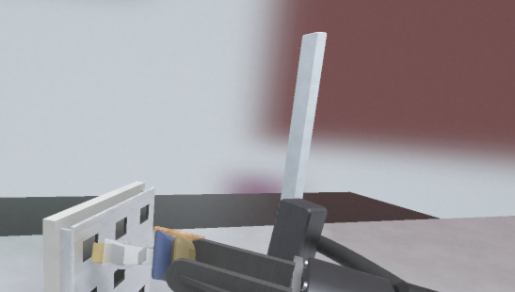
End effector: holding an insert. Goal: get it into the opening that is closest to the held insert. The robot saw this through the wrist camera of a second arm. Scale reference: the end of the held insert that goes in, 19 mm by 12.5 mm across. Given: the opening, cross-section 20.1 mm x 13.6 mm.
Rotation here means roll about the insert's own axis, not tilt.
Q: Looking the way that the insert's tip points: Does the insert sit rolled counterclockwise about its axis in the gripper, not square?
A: No
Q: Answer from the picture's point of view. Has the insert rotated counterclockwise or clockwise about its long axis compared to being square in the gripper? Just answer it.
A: Clockwise
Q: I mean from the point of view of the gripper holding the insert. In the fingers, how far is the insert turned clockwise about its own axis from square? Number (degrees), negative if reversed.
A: 25
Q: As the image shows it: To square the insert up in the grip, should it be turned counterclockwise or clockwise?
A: Counterclockwise
